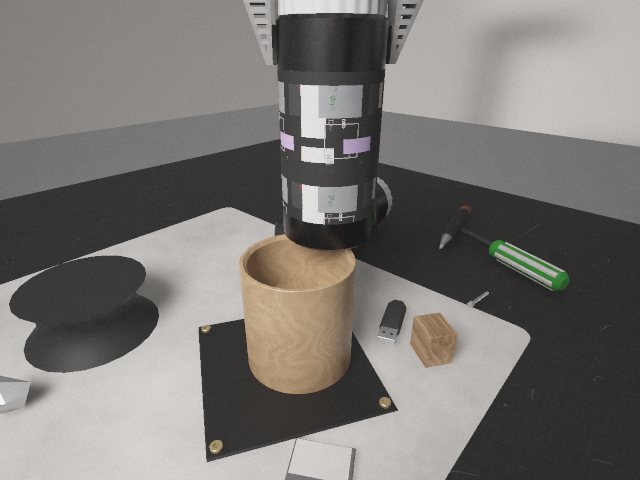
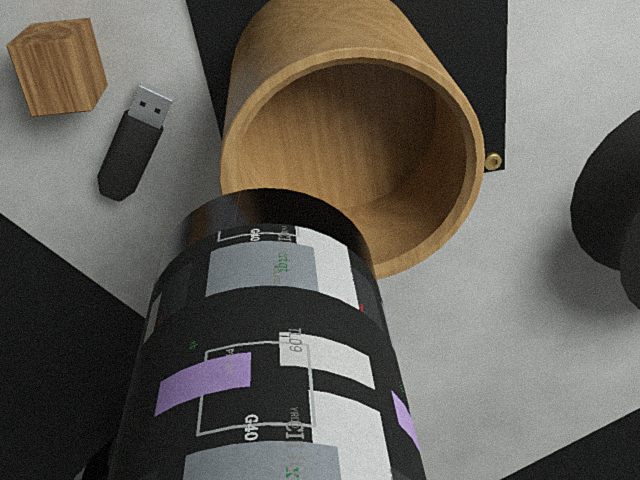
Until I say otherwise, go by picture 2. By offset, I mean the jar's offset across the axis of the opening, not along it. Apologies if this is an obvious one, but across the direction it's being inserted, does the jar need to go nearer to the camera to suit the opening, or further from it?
nearer

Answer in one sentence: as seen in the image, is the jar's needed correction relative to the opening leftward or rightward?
Its needed correction is rightward.
